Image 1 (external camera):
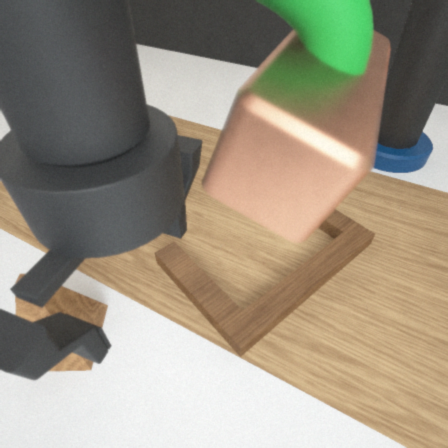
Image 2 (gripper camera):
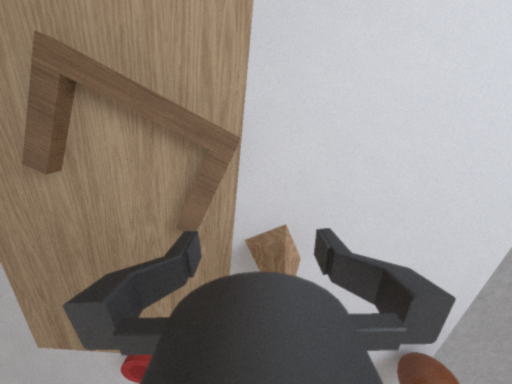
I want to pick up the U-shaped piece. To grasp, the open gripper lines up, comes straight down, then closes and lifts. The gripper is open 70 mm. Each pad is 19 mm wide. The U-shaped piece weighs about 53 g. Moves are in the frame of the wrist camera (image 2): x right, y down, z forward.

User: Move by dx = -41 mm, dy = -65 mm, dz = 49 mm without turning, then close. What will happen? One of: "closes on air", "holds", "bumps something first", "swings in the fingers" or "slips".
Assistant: holds

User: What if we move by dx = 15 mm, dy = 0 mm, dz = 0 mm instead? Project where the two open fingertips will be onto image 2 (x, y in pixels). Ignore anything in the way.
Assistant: [225, 244] and [339, 241]

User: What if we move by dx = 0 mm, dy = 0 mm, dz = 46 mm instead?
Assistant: [216, 228] and [297, 226]

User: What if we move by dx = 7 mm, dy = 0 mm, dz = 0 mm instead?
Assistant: [212, 244] and [326, 241]

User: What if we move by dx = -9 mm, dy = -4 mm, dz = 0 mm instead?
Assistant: [185, 237] and [299, 234]
